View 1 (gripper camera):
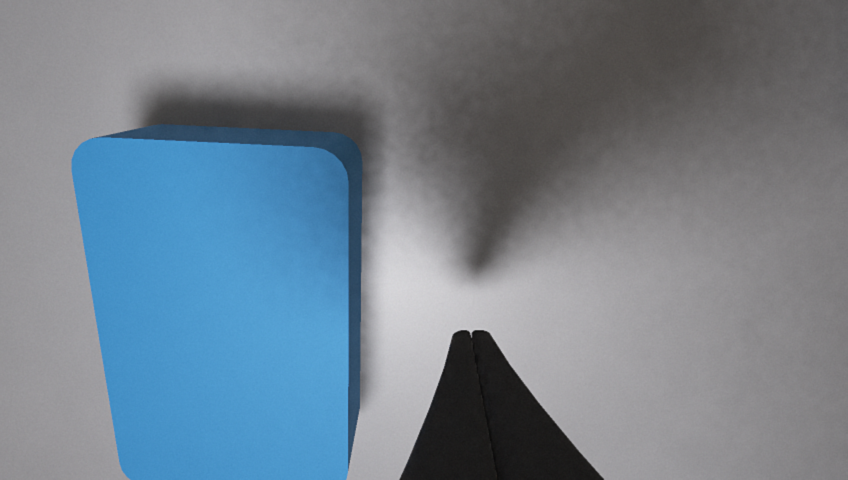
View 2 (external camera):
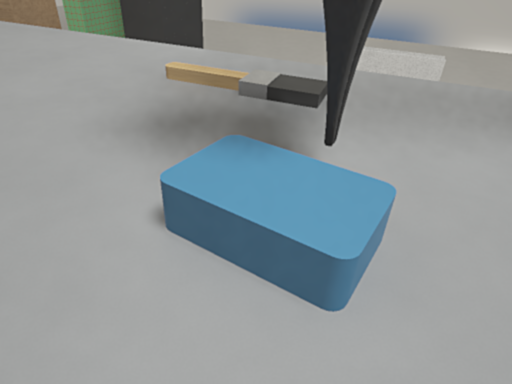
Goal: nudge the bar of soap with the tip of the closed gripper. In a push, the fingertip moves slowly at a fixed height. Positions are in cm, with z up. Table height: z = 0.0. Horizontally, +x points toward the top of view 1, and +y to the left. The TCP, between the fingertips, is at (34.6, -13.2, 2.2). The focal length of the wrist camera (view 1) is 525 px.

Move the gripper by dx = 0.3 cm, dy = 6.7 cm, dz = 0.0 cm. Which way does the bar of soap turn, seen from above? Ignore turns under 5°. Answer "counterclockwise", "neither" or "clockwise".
neither

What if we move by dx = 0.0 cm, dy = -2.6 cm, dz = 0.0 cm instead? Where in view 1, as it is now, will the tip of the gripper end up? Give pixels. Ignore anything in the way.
(578, 337)

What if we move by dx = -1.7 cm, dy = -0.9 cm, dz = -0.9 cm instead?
(501, 377)

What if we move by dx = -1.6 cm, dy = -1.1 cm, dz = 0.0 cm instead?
(513, 395)
